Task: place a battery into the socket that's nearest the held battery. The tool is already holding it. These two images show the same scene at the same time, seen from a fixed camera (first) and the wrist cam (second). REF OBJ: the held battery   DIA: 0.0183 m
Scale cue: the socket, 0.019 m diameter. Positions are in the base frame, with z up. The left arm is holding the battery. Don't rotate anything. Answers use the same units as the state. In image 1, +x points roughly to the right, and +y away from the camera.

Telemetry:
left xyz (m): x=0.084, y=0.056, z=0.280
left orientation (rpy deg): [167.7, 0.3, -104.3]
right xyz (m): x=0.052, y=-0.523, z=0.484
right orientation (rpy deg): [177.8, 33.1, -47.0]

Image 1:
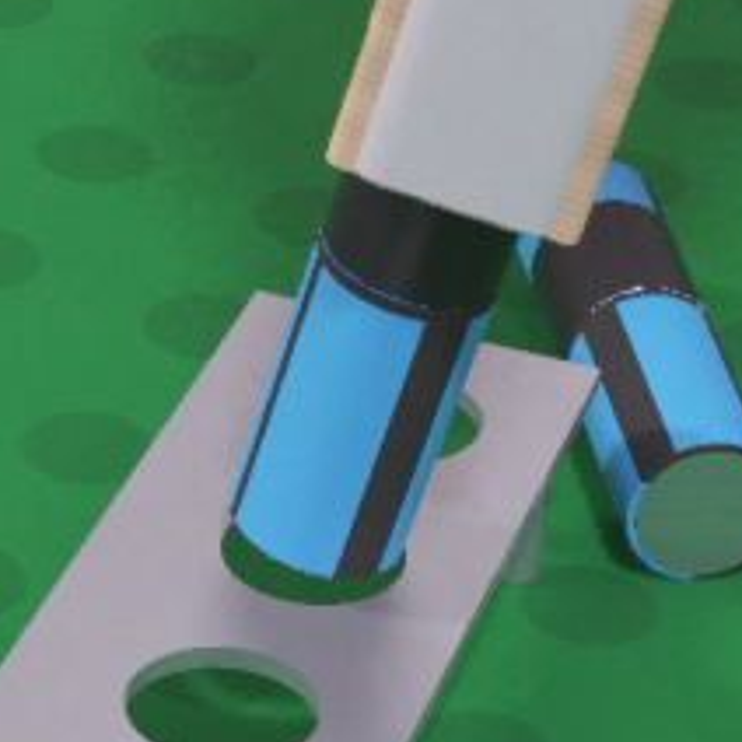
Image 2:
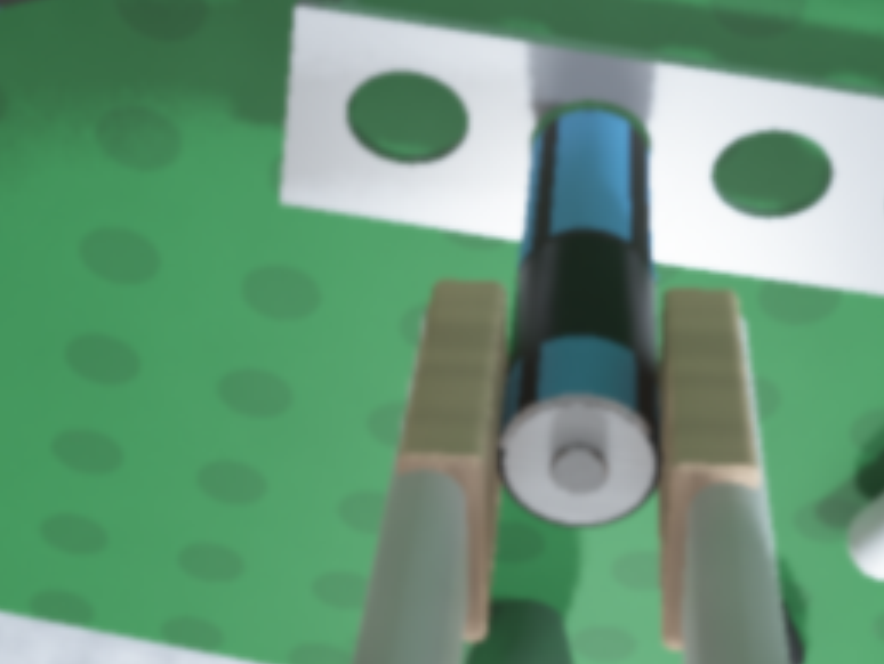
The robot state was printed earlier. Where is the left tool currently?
x=0.084, y=0.056, z=0.280
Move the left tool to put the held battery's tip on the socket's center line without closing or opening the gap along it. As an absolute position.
x=0.084, y=0.056, z=0.280
